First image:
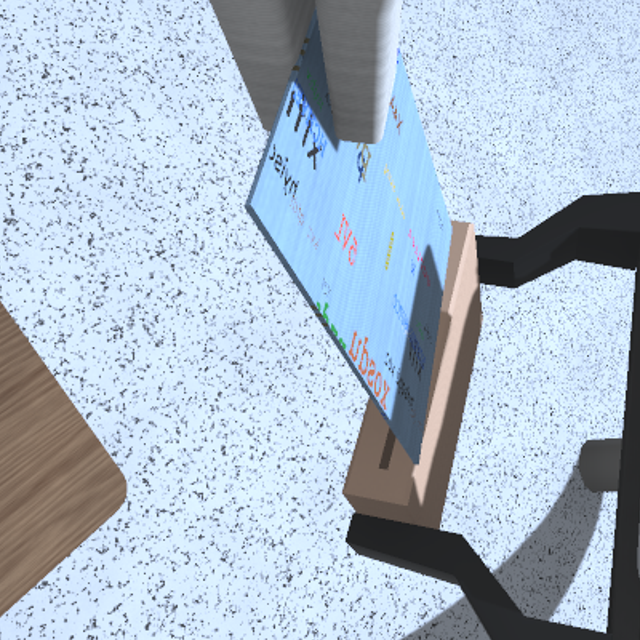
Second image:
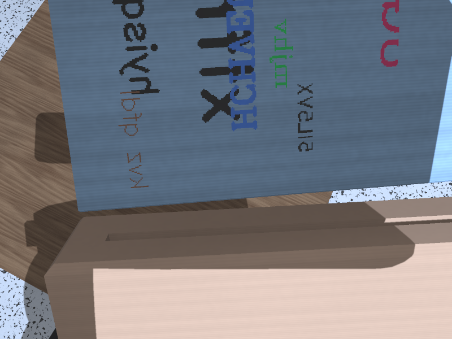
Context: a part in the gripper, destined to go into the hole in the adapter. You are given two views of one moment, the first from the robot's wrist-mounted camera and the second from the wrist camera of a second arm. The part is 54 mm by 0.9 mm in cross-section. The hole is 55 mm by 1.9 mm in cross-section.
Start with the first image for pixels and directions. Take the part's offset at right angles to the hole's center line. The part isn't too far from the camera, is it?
No, it isn't.
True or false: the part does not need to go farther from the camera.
False
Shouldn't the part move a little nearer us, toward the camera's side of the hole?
No
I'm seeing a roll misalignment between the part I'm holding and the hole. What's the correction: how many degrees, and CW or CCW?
6° CW
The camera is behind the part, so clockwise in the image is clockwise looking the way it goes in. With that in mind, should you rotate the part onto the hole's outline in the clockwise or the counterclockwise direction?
Rotate it in the clockwise direction.
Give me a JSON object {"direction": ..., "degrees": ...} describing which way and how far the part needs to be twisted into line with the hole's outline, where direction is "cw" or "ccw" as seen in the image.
{"direction": "cw", "degrees": 6}
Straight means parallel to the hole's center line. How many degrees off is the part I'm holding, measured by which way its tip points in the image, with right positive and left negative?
5°
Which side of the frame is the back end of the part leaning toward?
Left
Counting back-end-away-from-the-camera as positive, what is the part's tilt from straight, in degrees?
3 degrees
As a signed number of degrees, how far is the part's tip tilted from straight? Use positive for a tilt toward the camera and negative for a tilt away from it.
+3°
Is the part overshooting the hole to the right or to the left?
right
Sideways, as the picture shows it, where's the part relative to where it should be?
Too far right
